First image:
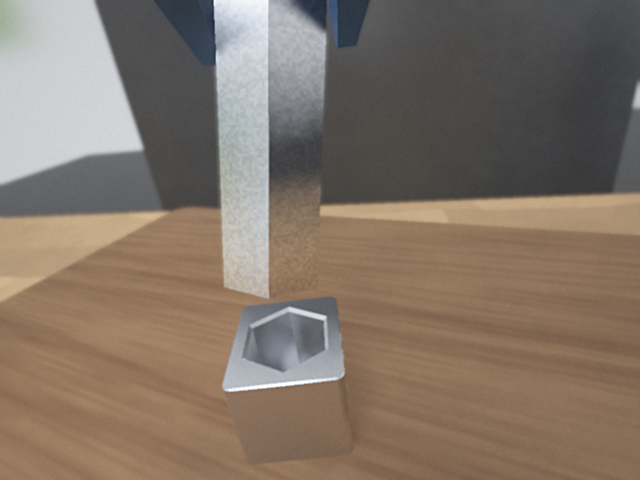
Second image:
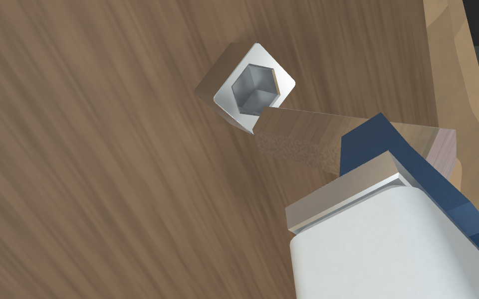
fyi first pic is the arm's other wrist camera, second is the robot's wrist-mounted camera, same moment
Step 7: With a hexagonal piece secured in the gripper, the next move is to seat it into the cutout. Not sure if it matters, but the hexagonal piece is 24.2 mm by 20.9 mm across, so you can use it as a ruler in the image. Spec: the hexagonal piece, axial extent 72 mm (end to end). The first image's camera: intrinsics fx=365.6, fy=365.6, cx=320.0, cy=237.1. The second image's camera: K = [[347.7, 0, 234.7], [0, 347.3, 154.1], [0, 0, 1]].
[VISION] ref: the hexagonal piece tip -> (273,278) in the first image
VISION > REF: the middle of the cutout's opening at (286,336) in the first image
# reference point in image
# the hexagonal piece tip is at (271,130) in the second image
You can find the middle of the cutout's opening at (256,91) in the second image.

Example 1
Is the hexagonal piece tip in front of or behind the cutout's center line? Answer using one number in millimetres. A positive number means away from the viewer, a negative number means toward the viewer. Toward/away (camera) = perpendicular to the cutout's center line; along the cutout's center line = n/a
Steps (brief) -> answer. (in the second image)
The second image: tip at (271,130), cutout at (256,91)
The first image: tip at (273,278), cutout at (286,336)
Let g be the gap along the axis, d the offset away from the second image's camera, and s the offset downward in the second image
s ≈ 15.7 mm
In the second image it looks 11.1 mm out along the axis: 0.48 g + 0.88 d - 0.08 s = 11.1
In the first image it looks 14.0 mm out along the axis: 0.77 g + 0.11 d - 0.63 s = 14.0
Solving: g = 31.5 mm, d = -3.1 mm
Answer: -3.1

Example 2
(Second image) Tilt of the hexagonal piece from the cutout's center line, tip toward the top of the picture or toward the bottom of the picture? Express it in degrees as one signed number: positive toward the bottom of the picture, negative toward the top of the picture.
+7

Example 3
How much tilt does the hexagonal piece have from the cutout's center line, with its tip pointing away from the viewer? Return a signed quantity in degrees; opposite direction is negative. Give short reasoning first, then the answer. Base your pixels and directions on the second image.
If it were straight, the hexagonal piece would be seen about 33° from end-on
It's seen about 45° from end-on
Its tail end leans 45 - 33 = 12° away from the viewer, so its tip points toward the viewer
Answer: -12

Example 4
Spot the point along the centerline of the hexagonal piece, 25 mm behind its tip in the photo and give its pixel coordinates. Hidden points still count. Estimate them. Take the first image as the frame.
(273,173)

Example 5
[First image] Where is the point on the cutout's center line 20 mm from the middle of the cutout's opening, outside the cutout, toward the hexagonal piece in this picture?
(275,283)

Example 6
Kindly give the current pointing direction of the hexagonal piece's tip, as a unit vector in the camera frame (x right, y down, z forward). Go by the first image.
[-0.03, 0.97, 0.25]

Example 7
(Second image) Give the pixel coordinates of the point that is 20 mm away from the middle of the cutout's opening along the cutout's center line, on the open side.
(275,95)

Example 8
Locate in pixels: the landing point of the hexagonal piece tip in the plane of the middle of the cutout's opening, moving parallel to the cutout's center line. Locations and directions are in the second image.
(242,117)

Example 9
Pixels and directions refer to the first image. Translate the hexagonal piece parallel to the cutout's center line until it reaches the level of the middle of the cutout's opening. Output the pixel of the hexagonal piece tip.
(293,373)
